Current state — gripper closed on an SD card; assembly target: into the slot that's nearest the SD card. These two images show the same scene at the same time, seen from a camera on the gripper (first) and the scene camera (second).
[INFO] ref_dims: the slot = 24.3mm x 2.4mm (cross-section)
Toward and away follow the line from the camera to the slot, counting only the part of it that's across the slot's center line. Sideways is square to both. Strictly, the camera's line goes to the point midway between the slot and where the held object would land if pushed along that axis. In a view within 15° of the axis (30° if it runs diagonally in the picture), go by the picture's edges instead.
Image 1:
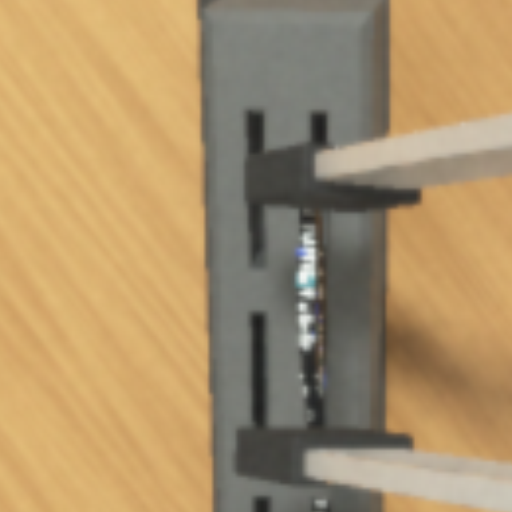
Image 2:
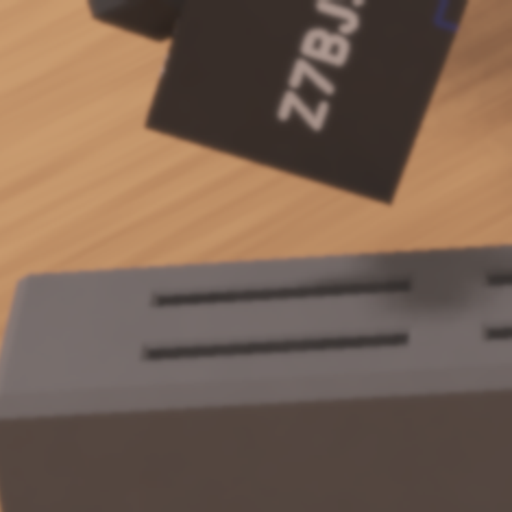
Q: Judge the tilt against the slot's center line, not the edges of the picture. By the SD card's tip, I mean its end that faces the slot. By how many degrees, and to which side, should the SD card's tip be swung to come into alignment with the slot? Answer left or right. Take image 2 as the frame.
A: 24 degrees, right
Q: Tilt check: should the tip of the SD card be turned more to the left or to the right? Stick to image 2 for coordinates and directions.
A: right
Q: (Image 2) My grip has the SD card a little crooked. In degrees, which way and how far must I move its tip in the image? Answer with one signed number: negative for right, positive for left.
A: -24°
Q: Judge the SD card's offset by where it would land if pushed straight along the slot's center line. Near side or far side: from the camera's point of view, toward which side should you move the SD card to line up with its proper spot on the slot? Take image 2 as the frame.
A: Near side
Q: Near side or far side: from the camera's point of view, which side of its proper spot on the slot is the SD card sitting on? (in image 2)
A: Far side
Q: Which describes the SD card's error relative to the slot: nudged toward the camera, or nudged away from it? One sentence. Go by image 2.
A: It's nudged away from the camera.
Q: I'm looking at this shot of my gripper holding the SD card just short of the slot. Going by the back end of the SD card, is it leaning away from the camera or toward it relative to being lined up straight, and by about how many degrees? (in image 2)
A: Away from the camera, 3°
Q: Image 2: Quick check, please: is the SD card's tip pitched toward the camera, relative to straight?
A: Yes
